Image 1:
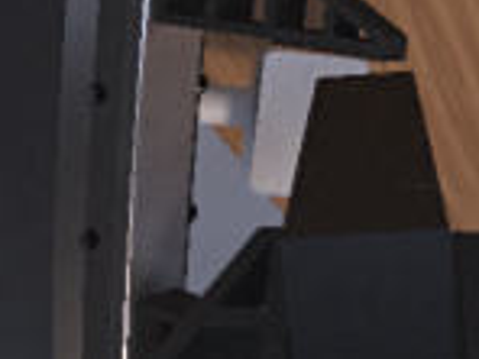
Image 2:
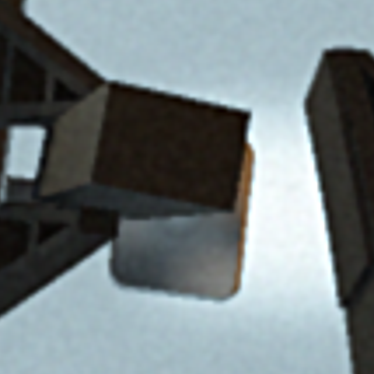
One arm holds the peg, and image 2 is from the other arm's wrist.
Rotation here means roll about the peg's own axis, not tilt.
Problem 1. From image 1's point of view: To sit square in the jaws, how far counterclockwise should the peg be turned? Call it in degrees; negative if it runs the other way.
-5
